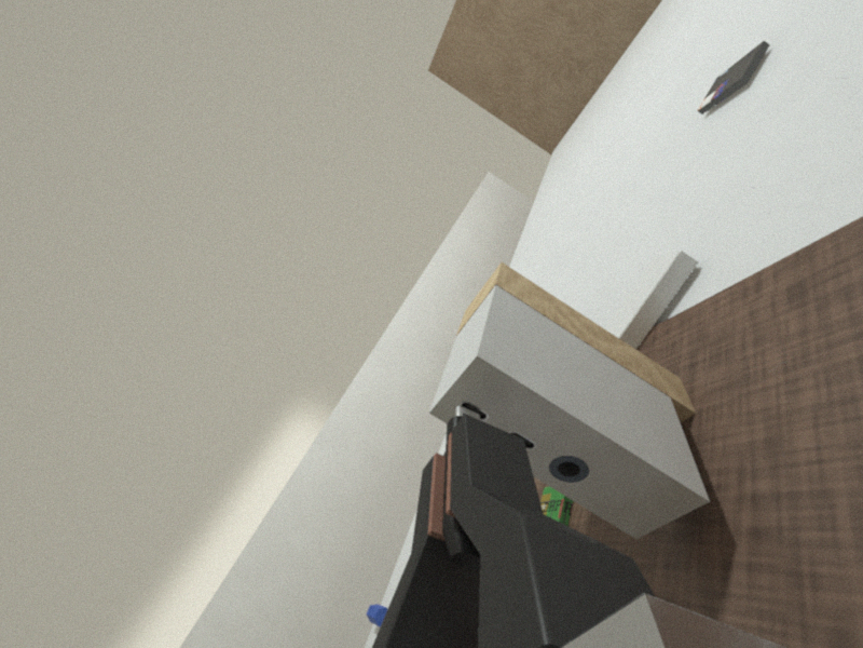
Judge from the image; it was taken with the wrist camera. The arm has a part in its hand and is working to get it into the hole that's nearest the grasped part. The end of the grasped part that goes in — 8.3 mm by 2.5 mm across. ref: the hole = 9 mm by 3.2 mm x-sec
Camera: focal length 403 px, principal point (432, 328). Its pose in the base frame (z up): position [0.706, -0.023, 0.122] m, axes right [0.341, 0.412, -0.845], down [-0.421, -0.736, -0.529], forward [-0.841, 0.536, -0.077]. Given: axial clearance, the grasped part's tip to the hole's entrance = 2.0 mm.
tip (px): (467, 412)
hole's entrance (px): (473, 411)
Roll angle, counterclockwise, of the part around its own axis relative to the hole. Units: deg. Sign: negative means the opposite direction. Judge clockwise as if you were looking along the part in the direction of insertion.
3
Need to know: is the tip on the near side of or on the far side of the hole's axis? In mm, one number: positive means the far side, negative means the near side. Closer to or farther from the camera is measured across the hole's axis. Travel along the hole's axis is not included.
-0.7
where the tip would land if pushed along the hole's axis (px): (468, 408)
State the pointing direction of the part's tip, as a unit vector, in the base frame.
[-0.50, 0.86, 0.14]
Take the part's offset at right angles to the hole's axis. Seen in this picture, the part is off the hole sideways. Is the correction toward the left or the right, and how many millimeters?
Toward the right, 1.8 mm
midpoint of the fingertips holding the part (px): (471, 455)
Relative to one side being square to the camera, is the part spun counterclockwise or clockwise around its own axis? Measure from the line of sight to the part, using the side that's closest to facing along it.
clockwise
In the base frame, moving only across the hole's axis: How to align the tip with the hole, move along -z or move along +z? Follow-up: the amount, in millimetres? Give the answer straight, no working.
1.9 mm -z
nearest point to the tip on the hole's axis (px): (472, 415)
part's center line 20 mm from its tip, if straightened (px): (455, 462)
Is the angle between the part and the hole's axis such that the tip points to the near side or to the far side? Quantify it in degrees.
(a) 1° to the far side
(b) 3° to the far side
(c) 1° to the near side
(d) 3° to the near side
b
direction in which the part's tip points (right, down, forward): [0.06, -0.50, 0.87]
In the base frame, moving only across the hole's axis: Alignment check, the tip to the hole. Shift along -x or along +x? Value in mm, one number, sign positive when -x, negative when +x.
0.0
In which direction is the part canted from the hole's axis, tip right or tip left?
left
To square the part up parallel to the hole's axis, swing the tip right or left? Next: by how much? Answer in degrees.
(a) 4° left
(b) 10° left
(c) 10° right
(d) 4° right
c
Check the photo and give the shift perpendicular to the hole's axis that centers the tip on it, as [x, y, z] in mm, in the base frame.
[0.0, 0.0, -1.9]
